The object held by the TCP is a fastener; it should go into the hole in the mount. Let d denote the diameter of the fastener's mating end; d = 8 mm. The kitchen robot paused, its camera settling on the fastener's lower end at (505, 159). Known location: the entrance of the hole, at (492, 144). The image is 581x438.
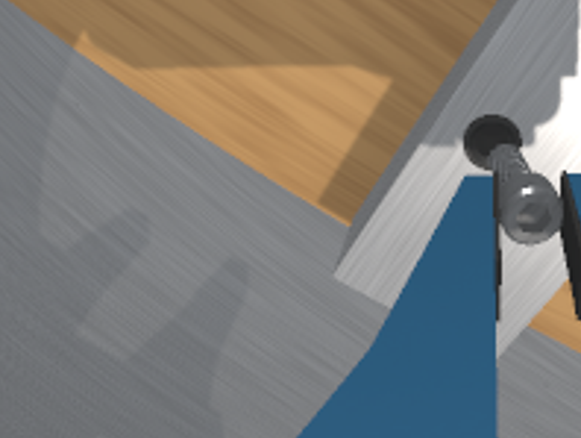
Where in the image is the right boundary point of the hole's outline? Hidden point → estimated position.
(510, 143)
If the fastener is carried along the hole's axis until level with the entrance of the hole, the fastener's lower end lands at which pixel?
(504, 150)
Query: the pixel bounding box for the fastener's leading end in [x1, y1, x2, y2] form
[488, 143, 521, 174]
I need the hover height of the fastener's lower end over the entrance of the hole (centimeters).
0.5 cm
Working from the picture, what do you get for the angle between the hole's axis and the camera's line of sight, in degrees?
23°
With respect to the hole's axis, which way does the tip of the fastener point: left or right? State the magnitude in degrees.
left, 9°
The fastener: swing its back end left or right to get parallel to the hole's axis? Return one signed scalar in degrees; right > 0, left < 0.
-9
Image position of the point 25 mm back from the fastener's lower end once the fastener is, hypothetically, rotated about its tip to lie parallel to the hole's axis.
(508, 212)
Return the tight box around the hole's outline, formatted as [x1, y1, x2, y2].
[474, 127, 510, 160]
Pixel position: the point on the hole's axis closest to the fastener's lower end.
(492, 152)
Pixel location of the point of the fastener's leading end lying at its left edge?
(488, 161)
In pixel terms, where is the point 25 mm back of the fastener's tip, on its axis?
(529, 208)
